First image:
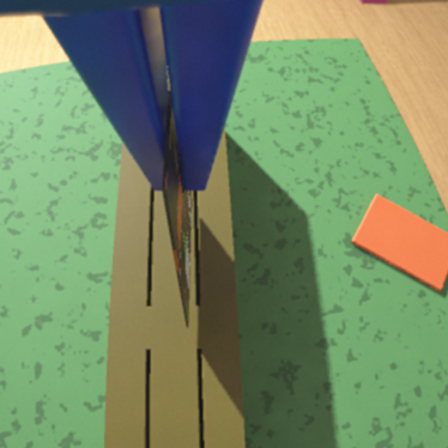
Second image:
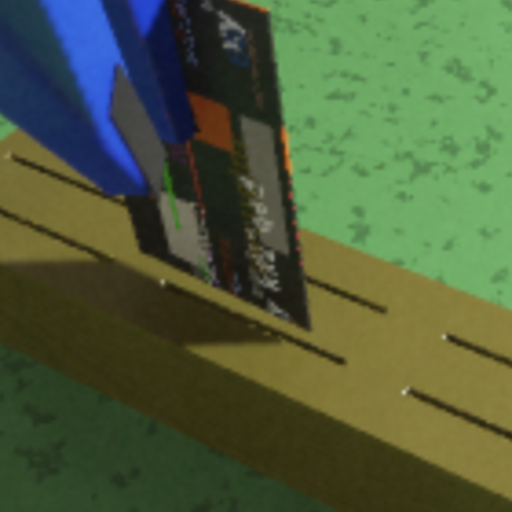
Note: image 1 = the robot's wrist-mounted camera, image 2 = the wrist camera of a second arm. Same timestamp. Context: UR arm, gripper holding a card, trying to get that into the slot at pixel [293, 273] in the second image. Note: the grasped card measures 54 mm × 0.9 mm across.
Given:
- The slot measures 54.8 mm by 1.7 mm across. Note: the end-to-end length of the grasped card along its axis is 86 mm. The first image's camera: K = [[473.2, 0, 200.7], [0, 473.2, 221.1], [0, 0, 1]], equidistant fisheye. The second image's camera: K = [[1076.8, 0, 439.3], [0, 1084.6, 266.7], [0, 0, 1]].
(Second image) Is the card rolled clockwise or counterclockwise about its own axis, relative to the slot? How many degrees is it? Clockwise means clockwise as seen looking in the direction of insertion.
2° clockwise

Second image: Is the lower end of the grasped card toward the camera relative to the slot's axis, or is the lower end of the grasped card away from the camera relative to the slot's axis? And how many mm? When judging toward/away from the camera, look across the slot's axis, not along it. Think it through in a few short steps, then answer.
The second image: bottom at [222, 289], slot at [293, 273]
The first image: bottom at [189, 260], slot at [150, 242]
Let g be the gap along the axis, d the offset away from the second image's camera, and s the offset to the right in the second image
s ≈ -17.9 mm
In the second image it looks -1.2 mm out along the axis: 0.71 g + 0.71 d + 0.03 s = -1.2
In the first image it looks -9.7 mm out along the axis: 0.49 g - 0.46 d + 0.74 s = -9.7
Solving: g = 3.3 mm, d = -4.2 mm
Final answer: 4.2 mm toward
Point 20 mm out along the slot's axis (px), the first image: [145, 215]
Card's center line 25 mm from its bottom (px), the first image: [185, 227]
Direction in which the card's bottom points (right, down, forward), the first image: [0.03, 0.52, 0.85]
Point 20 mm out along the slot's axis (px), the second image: [284, 215]
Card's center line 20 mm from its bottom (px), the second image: [210, 229]
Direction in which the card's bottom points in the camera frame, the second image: [0.01, 0.72, 0.70]
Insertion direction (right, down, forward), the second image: [0.02, 0.70, 0.71]
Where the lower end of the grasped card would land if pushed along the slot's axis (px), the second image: [224, 299]
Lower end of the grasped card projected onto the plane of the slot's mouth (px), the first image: [189, 264]

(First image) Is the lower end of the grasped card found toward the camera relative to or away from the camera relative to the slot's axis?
Toward

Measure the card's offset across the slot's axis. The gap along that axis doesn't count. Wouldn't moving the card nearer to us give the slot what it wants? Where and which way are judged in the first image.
No
